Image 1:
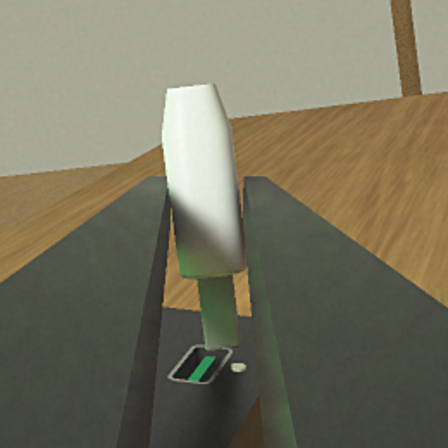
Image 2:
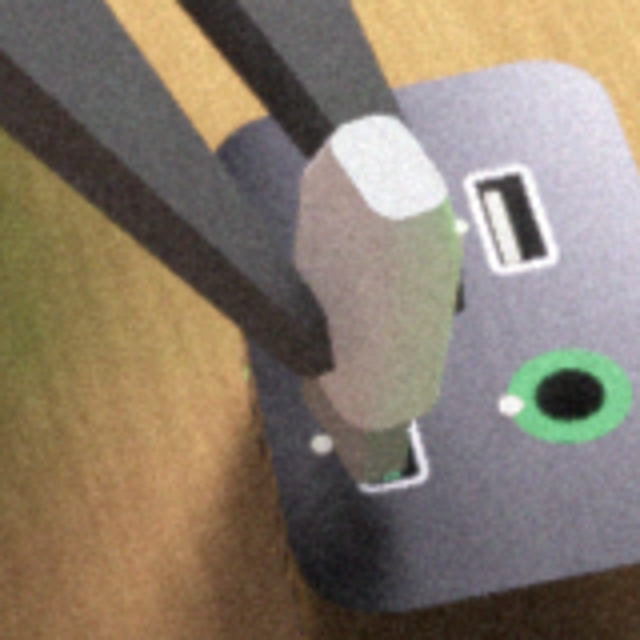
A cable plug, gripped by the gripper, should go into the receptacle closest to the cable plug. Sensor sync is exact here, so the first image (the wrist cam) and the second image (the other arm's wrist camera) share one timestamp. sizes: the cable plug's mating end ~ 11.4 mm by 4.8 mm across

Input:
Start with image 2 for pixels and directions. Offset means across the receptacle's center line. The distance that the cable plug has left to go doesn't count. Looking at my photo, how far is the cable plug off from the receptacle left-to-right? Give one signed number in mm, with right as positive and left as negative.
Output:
-2.5 mm
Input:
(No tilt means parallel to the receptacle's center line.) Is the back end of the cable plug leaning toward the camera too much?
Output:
Yes
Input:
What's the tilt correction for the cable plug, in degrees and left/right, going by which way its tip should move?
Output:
10° right
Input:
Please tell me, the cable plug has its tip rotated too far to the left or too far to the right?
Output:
Too far to the left.
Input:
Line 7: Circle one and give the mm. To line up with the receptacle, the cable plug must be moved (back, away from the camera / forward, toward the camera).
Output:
Back, away from the camera, 2.0 mm
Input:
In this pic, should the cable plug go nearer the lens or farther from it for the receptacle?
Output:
Farther
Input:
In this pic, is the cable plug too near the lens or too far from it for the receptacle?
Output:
Too near
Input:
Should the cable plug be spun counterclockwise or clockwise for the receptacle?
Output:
Clockwise
